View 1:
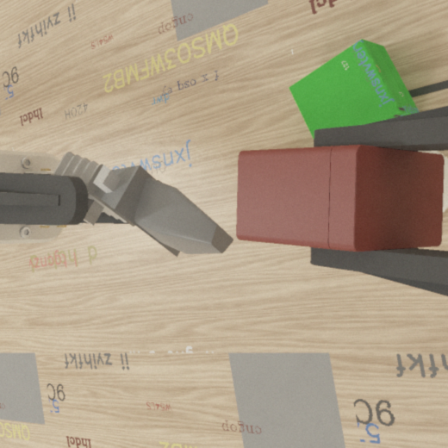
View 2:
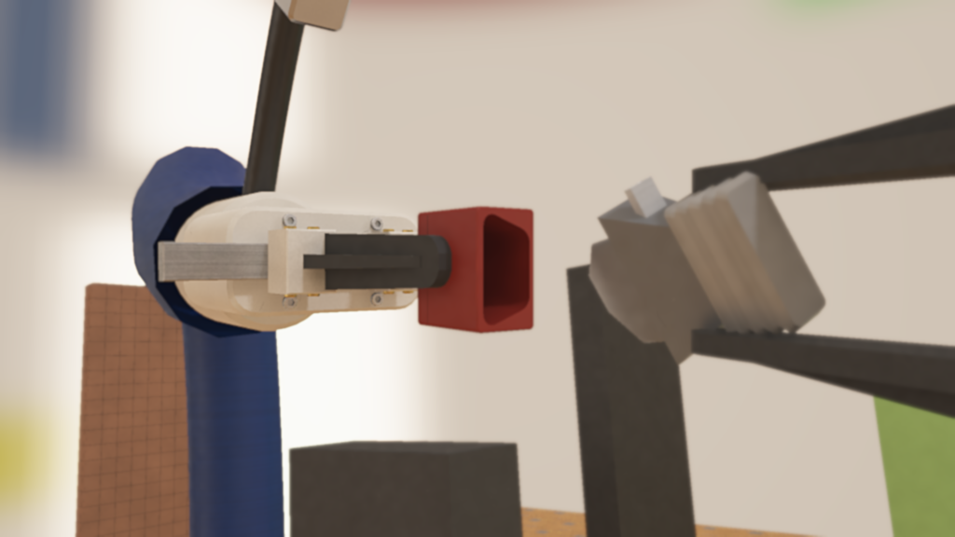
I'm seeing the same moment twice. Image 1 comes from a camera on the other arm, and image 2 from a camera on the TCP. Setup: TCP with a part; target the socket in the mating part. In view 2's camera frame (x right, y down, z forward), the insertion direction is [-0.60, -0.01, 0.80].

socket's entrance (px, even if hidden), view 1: [284, 196]
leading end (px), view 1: [221, 240]
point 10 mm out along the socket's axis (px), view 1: [249, 195]
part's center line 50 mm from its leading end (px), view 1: [90, 184]
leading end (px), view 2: [606, 288]
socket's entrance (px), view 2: [507, 269]
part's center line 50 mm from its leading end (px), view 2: [762, 253]
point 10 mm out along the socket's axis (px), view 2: [533, 269]
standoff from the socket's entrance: 22.7 mm
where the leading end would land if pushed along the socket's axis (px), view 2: [541, 286]
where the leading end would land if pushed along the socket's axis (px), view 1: [295, 248]

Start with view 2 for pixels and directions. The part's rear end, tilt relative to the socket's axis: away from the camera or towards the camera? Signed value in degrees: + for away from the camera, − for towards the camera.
-16

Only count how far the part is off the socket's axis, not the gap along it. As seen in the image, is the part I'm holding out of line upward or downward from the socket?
downward

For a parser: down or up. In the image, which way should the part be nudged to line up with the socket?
up

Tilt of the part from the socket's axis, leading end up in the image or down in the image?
down

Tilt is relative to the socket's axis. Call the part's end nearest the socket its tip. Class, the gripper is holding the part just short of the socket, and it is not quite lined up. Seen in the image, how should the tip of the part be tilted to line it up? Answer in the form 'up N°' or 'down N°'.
up 8°

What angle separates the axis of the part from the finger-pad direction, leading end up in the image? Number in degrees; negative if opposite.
-9

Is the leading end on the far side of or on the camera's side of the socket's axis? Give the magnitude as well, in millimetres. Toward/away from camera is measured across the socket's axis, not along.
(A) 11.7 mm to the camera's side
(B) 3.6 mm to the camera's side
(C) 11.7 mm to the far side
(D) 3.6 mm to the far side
C

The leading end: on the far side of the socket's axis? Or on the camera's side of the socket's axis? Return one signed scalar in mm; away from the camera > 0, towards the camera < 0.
11.7

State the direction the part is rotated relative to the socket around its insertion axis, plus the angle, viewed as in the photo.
counterclockwise, 27°

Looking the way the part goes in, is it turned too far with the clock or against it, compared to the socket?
Against it

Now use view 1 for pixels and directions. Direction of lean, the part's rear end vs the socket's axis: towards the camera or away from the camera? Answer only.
towards

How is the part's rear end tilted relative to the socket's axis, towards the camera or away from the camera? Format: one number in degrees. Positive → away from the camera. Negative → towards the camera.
-10

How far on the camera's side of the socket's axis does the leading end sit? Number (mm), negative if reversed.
-5.0
